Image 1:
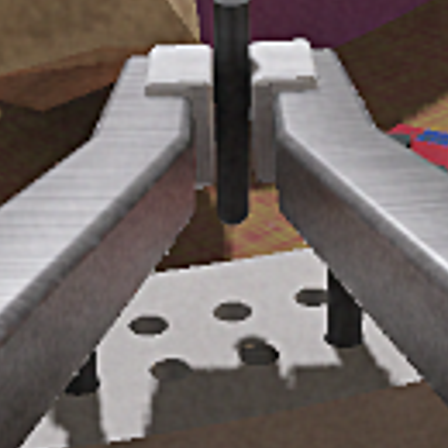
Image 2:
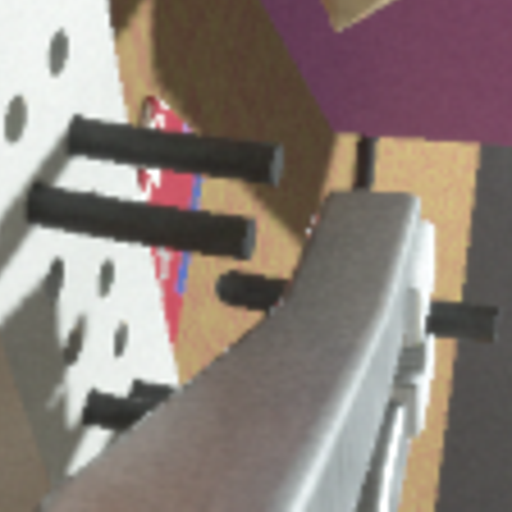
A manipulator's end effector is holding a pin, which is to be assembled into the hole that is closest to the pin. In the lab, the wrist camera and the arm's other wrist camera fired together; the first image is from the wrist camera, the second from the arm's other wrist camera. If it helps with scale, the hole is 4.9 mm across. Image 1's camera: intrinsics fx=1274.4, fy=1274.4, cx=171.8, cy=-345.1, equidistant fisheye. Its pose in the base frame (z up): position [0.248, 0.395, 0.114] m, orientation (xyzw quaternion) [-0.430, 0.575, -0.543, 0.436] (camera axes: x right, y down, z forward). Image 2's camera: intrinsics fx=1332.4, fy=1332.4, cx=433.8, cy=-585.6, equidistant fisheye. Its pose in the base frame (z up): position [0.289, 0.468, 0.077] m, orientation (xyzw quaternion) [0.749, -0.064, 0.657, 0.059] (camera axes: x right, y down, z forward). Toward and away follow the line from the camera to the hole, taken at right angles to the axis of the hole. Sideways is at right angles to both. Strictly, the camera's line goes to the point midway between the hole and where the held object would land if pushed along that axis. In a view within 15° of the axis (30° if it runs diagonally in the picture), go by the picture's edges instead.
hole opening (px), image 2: (106, 279)
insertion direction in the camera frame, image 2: [-0.99, 0.00, 0.13]
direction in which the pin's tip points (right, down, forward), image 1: [0.02, 1.00, 0.08]
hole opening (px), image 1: (232, 311)
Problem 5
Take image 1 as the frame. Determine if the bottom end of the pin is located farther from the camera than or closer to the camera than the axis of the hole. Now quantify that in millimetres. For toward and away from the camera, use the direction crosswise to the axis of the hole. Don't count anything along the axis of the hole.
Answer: farther, 3 mm
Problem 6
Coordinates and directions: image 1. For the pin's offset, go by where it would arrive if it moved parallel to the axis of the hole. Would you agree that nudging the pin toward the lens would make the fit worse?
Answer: No
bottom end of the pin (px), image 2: (215, 285)
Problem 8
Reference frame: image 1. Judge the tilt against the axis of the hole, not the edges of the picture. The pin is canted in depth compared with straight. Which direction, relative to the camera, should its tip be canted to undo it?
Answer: Toward the camera
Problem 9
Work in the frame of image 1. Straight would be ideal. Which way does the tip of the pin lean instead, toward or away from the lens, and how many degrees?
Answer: Away from the lens, 3°
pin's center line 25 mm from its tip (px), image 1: (231, 45)
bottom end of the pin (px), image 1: (232, 223)
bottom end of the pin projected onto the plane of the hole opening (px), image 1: (234, 300)
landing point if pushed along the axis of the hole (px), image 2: (115, 269)
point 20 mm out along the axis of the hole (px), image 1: (229, 176)
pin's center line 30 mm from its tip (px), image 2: (486, 323)
